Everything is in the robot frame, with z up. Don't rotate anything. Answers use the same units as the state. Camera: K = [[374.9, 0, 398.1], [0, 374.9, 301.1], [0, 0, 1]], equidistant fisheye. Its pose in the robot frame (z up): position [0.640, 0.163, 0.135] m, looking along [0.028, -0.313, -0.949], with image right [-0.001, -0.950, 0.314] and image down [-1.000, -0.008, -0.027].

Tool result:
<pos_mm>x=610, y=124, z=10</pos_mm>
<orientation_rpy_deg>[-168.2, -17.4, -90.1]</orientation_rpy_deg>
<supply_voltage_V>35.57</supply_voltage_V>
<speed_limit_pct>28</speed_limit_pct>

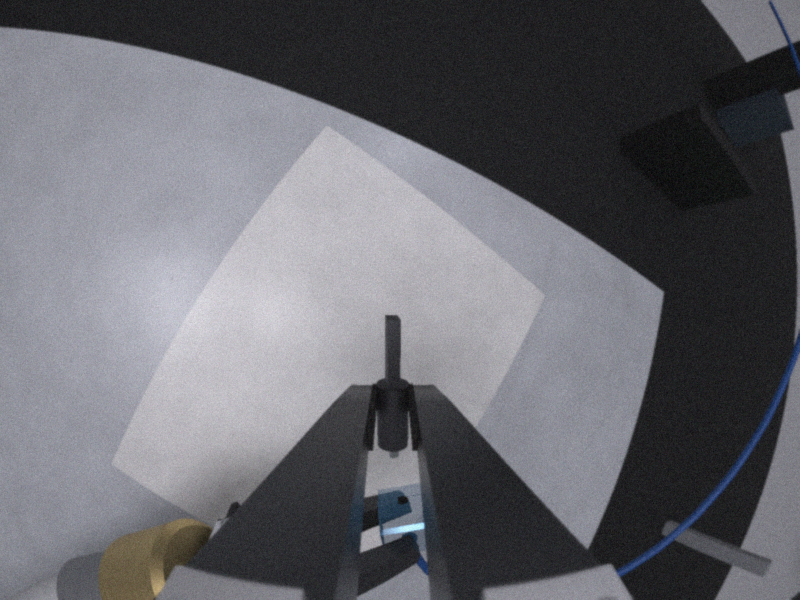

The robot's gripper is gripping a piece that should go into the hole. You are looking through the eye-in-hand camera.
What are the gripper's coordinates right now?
x=610, y=124, z=10
